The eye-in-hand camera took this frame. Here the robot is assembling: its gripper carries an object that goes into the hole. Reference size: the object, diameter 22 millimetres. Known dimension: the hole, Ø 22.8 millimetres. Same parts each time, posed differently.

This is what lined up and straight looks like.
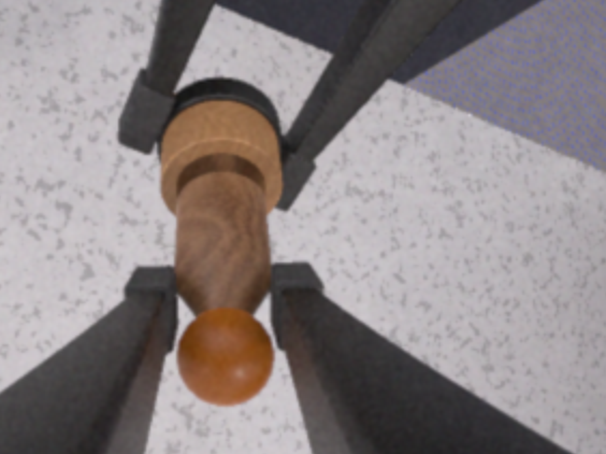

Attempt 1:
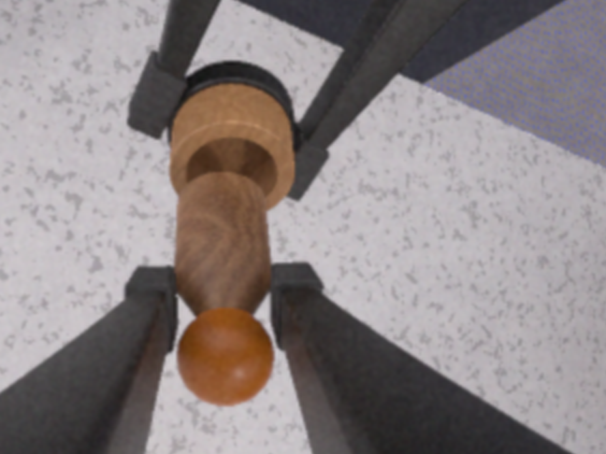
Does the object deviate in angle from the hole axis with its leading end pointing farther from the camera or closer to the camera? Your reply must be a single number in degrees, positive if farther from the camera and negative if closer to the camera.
-0.1
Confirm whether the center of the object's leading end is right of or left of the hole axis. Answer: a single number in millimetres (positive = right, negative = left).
-2.5
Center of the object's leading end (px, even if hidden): [221, 206]
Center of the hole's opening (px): [231, 176]
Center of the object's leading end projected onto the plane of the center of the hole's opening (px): [221, 189]
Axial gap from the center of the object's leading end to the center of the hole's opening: 5.9 mm

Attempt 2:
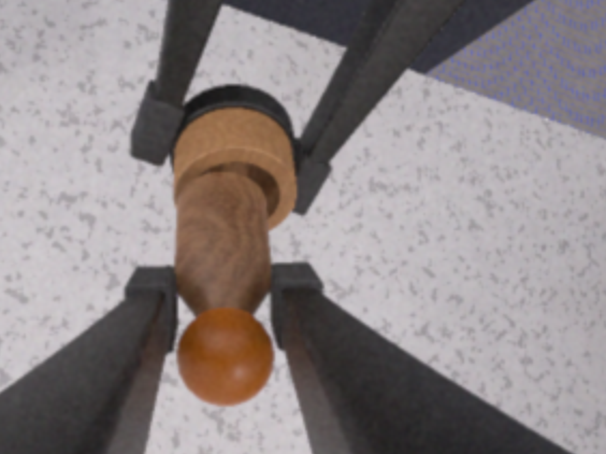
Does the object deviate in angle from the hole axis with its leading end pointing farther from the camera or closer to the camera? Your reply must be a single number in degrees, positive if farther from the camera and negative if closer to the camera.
0.0
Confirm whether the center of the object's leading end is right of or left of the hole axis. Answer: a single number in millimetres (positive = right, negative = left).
-3.4
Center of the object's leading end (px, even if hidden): [221, 206]
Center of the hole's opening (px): [235, 198]
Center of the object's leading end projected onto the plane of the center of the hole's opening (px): [221, 197]
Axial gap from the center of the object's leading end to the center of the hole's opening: 3.1 mm

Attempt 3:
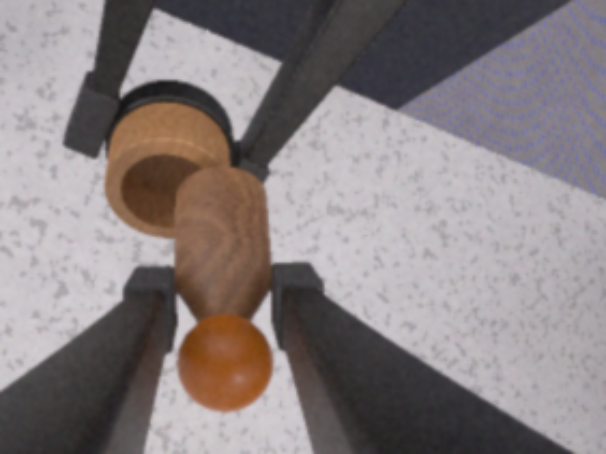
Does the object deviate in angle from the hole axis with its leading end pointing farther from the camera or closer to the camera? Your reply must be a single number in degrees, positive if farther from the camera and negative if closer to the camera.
-9.4
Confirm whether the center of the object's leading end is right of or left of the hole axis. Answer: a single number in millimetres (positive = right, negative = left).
13.1
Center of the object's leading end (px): [221, 198]
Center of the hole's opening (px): [167, 193]
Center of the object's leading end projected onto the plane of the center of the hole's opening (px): [221, 190]
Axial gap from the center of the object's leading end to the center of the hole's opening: 3.0 mm

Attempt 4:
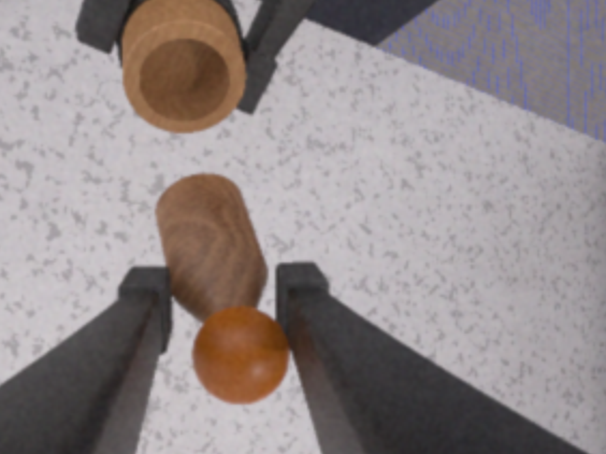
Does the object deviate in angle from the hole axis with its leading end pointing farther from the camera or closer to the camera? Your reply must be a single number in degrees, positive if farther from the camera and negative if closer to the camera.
-0.4
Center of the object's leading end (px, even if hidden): [199, 207]
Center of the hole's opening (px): [184, 82]
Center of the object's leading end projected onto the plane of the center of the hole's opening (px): [191, 138]
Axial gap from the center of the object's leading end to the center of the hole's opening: 27.7 mm
